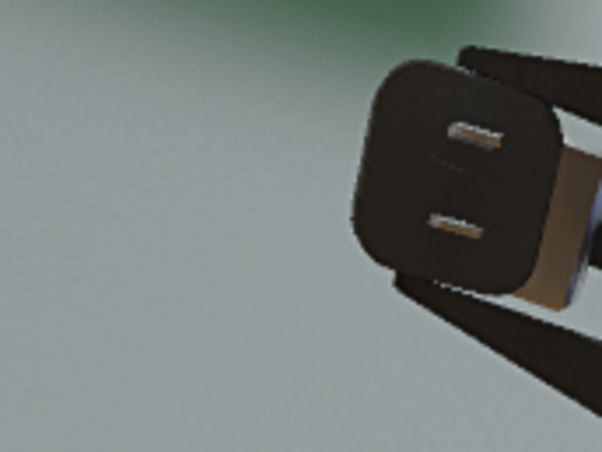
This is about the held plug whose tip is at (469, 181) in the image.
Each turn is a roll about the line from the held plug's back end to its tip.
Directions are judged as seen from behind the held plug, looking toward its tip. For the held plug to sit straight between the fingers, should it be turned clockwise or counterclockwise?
Counterclockwise

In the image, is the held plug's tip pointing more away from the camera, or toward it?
Toward

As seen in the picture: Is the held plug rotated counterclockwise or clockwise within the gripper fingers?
Counterclockwise
